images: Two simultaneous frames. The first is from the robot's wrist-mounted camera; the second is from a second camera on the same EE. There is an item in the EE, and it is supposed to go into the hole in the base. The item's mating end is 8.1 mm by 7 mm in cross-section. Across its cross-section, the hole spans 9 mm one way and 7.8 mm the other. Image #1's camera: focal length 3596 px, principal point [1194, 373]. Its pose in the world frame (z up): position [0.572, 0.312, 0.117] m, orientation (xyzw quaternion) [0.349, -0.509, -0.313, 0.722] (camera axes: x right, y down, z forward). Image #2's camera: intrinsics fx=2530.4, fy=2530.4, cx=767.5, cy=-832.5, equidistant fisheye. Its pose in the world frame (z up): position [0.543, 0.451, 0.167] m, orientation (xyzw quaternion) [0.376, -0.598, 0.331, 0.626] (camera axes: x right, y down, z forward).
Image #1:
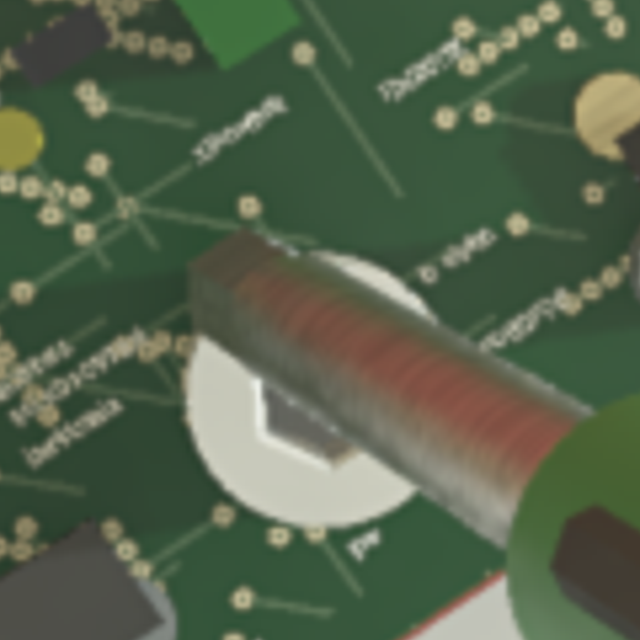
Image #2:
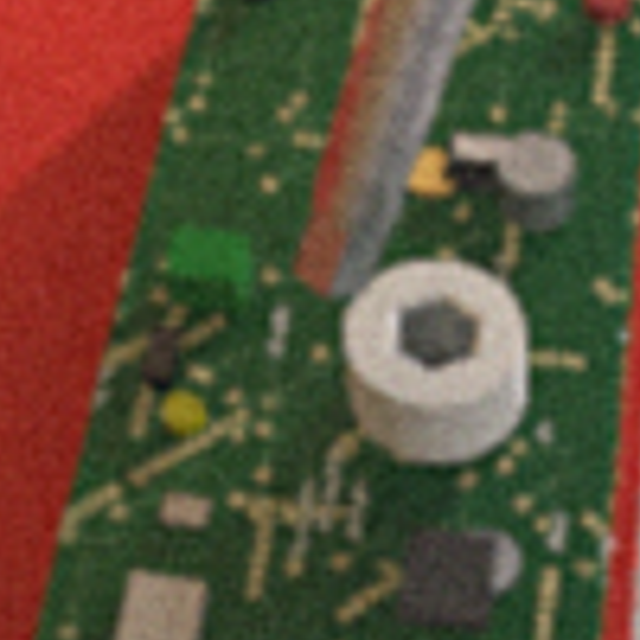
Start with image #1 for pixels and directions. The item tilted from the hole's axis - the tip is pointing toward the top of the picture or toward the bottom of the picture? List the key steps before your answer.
Tip at [244, 289]
50 mm back along its center line: [542, 475]
If it were straight, that would be at [278, 366]
The difference has a component of 121.9 px toward the bottom of the picture
At about 20.24 px/mm, that's 121.9 / 20.24 = 6.0 mm
Its rear end leans asin(6.0 / 50) = 7° that way, so its tip points toward the top of the picture
Final answer: Up
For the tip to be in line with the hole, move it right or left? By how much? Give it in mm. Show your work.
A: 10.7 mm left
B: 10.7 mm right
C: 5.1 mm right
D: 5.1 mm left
Tip at [244, 289], hole at [324, 395]
Gap along the axis ≈ 9.0 mm
Pushed straight in, it lands at [239, 279]
Its miss has a component of 82.0 px left
Scale that way ≈ 16.05 px/mm
Offset = 82.0 / 16.05 = 5.1 mm
Final answer: C
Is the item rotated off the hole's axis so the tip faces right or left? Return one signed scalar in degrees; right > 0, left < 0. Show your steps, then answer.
Tip at [244, 289]
50 mm back along its center line: [542, 475]
If it were straight, that would be at [278, 366]
The difference has a component of 264.9 px right
At about 20.78 px/mm, that's 264.9 / 20.78 = 12.7 mm
Its rear end leans asin(12.7 / 50) = 15° that way, so its tip points left
Final answer: -15
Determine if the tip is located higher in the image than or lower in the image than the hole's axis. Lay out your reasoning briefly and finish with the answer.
Tip at [244, 289], hole at [324, 395]
Gap along the axis ≈ 9.0 mm
Pushed straight in, it lands at [239, 279]
Its miss has a component of 118.9 px toward the top of the picture
Scale that way ≈ 15.51 px/mm
Offset = 118.9 / 15.51 = 7.7 mm
Final answer: Higher
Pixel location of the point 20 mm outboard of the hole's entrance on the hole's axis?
[343, 430]
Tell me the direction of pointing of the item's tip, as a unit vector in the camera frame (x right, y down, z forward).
[-0.52, -0.21, 0.83]
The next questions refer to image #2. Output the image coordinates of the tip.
[333, 270]
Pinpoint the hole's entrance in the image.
[434, 332]
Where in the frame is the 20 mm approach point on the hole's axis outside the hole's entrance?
[428, 211]
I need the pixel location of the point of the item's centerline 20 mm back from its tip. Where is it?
[380, 127]
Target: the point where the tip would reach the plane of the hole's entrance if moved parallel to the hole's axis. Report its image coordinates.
[338, 322]
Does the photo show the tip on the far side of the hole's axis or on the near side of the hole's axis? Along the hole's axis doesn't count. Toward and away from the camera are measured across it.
Far side
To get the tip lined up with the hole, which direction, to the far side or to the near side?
Near side
